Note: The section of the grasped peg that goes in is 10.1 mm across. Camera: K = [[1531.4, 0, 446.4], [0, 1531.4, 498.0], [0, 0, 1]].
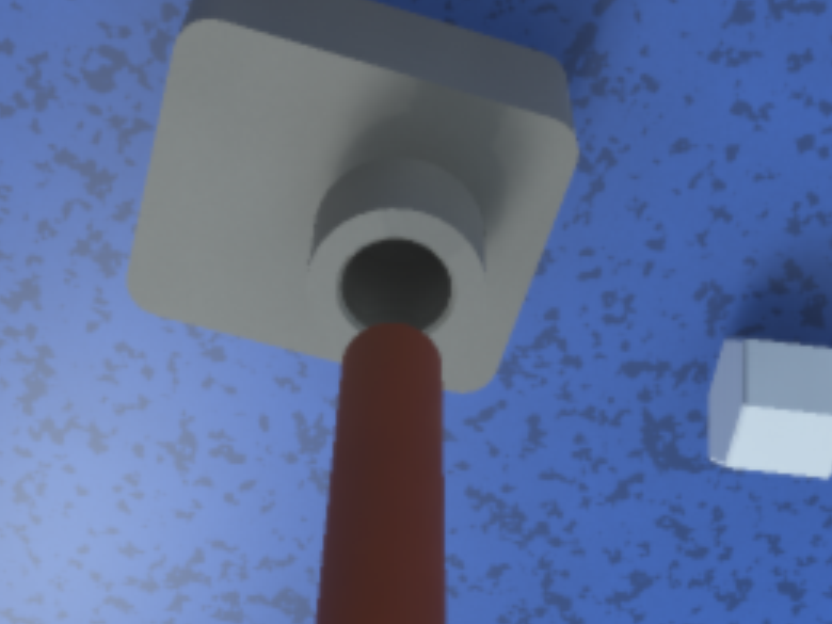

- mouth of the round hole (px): [396, 290]
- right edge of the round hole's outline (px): [451, 293]
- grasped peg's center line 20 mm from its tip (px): [387, 472]
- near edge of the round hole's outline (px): [398, 241]
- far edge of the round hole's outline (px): [394, 338]
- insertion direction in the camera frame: [0.00, -0.60, 0.80]
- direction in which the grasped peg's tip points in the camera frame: [-0.01, -0.54, 0.84]
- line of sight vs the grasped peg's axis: 28°
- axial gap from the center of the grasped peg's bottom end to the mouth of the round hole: 17.9 mm
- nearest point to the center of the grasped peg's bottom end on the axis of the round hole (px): [392, 378]
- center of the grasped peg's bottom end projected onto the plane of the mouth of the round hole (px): [396, 281]
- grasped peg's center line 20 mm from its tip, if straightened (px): [386, 486]
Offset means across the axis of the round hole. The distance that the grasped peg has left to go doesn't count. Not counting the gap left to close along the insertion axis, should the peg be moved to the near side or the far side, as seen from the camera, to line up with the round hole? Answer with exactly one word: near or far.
far
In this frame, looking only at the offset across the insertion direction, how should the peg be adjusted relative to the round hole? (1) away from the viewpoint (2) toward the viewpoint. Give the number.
1
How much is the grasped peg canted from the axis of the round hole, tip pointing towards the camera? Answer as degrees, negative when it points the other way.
-4
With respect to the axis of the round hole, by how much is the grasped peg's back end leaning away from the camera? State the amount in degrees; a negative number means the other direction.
-4
